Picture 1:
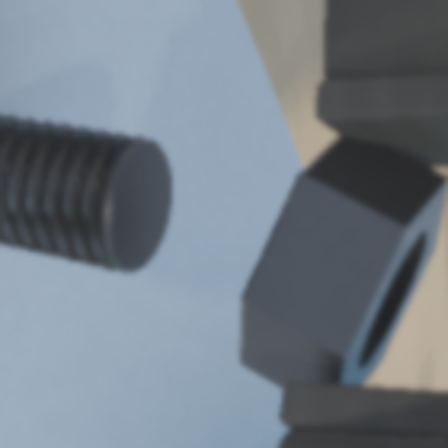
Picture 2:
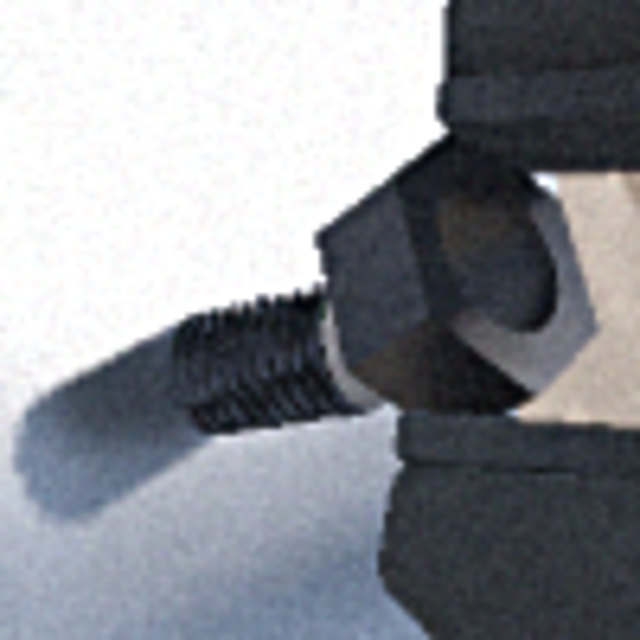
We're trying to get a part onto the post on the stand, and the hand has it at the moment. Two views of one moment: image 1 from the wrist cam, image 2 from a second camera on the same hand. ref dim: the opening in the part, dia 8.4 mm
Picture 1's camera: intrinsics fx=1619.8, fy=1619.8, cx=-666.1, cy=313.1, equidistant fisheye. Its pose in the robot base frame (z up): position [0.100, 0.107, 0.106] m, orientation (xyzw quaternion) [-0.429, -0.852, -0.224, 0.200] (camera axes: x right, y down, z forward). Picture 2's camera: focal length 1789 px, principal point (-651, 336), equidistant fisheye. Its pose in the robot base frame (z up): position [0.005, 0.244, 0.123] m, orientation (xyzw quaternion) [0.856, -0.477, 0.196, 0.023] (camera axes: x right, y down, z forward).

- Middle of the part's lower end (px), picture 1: (292, 244)
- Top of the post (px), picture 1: (142, 207)
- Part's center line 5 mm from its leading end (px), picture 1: (367, 285)
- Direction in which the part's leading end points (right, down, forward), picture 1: [-0.61, -0.46, 0.65]
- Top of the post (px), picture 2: (362, 344)
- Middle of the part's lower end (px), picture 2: (413, 312)
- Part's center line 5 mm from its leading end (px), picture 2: (476, 270)
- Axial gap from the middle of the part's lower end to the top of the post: 7.4 mm
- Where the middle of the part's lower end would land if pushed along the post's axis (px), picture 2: (306, 334)
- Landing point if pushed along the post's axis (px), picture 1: (182, 220)
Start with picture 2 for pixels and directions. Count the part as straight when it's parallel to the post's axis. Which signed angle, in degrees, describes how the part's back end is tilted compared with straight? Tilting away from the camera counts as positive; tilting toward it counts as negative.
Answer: -7°
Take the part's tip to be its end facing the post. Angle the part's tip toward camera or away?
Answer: toward
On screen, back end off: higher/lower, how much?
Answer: Higher, 16°
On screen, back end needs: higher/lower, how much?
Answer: Lower, 16°
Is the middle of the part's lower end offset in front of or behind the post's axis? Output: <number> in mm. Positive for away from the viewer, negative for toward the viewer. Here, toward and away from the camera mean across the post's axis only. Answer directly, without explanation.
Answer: -5.1
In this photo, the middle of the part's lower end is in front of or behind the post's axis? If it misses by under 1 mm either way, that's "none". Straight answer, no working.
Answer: In front
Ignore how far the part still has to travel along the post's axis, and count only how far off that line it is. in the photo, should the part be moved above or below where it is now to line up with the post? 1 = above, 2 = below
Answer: 2
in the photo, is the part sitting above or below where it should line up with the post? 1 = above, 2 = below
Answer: 1
